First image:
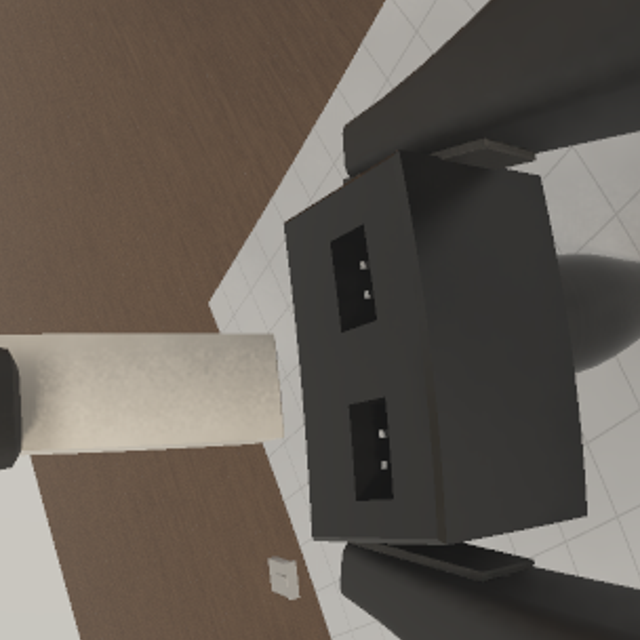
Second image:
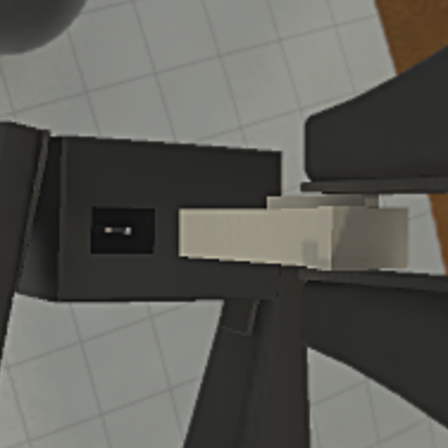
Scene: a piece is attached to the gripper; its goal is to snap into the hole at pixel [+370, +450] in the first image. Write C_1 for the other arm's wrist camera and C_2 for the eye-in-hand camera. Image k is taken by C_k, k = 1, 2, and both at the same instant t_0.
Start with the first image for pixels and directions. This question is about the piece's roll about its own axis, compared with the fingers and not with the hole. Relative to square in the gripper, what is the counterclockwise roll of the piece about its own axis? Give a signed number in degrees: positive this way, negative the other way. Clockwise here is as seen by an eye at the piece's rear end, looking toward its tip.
1
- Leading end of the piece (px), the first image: (266, 390)
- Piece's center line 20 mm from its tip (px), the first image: (48, 396)
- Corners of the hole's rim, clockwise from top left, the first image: (348, 404), (385, 396), (393, 499), (355, 501)
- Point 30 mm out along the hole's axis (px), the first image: (65, 468)
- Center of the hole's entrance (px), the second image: (123, 230)
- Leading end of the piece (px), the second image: (209, 233)
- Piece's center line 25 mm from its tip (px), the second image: (346, 237)
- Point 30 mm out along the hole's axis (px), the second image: (263, 237)
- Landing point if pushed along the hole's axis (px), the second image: (163, 230)
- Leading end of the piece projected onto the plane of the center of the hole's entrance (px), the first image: (364, 387)
